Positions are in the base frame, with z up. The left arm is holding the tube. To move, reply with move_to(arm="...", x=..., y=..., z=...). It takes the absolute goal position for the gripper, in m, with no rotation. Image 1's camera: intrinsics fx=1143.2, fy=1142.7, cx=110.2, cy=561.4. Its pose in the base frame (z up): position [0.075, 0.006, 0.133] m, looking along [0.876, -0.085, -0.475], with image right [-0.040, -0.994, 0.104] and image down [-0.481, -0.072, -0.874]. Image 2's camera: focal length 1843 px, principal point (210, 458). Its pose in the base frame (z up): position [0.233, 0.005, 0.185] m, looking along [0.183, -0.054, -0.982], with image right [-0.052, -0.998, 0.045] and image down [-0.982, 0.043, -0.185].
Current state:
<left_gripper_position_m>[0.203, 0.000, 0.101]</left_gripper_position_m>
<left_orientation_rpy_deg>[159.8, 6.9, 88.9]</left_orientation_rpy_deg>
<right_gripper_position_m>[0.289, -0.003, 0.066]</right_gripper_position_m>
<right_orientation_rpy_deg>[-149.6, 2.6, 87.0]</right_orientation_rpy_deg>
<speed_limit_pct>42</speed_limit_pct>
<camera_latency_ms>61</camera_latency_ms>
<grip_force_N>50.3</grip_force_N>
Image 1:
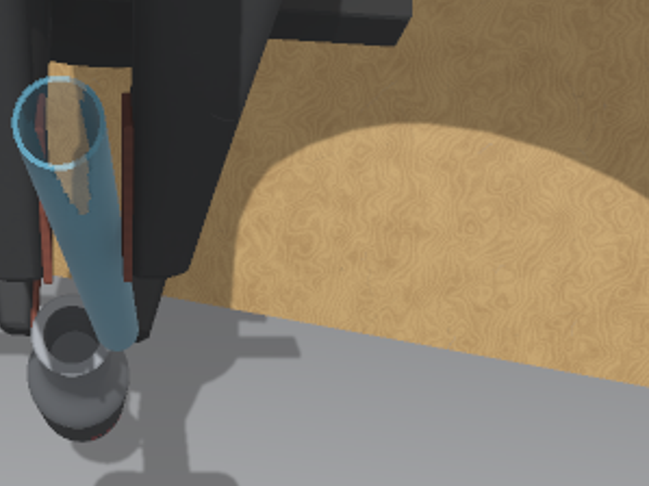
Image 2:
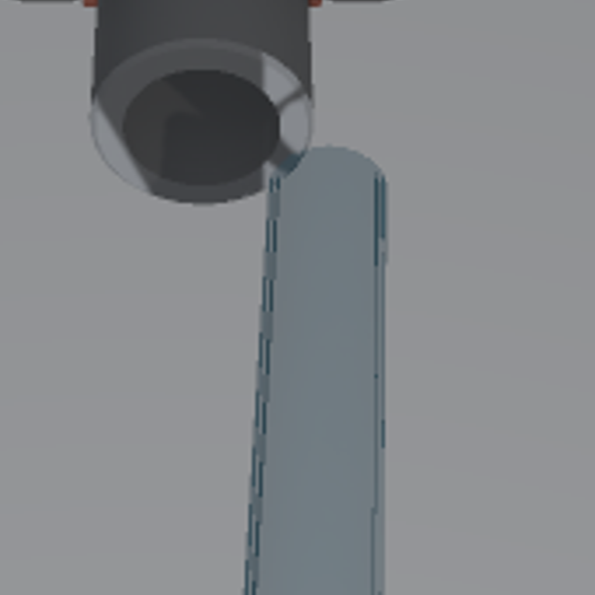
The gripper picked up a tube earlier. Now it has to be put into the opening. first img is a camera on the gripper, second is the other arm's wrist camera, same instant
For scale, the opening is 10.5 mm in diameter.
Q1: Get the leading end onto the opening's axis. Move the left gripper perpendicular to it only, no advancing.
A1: move_to(arm="left", x=0.203, y=0.008, z=0.100)

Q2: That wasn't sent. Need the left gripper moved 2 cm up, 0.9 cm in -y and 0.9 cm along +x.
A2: move_to(arm="left", x=0.212, y=-0.009, z=0.121)
